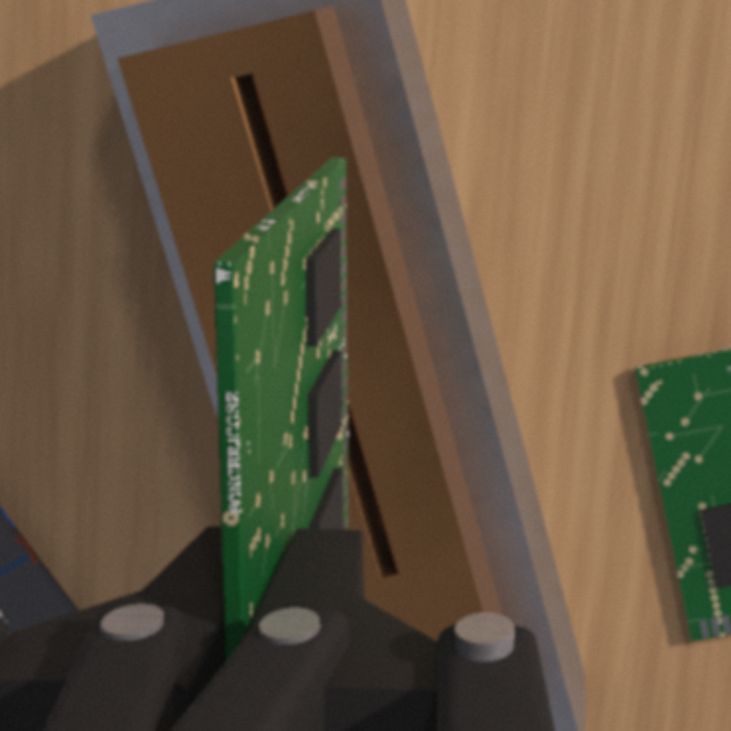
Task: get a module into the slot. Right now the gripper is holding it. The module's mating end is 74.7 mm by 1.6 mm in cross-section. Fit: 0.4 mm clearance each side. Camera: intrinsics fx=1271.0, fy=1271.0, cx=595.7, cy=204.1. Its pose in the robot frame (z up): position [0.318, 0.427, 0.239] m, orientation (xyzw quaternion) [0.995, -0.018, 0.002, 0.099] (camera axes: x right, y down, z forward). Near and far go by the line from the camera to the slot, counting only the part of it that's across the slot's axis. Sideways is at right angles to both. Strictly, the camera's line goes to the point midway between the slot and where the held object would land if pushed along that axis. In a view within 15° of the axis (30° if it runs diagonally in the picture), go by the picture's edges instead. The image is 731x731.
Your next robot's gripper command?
Turn the module 15° counterclockwise, as seen from its tail end. Shift the module 10 mm left and 3 mm to the near side. Then push it straight in.
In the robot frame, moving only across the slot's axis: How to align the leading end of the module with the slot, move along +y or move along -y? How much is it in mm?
+y, 8 mm
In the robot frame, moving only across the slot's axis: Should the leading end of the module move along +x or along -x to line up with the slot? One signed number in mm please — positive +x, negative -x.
-7
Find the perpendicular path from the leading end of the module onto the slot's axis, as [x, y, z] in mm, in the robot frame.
[-7.4, 7.9, 0.0]
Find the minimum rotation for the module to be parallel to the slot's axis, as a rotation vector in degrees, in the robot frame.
[0, -1, 0]
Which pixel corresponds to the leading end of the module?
(341, 458)
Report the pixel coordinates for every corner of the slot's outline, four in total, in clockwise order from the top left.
(235, 83), (252, 79), (396, 570), (380, 574)
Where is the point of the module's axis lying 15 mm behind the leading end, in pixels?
(319, 511)
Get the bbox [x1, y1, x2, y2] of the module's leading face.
[332, 170, 350, 722]
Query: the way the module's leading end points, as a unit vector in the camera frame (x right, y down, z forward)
[-0.03, -0.19, 0.98]
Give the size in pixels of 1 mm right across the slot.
7.2
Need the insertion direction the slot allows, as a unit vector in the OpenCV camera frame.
[-0.01, -0.20, 0.98]
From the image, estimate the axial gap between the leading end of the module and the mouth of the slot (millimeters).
26 mm
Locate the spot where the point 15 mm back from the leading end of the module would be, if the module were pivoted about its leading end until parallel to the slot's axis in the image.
(316, 512)
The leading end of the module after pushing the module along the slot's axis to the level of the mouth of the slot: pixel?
(375, 388)
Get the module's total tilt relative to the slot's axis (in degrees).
1°
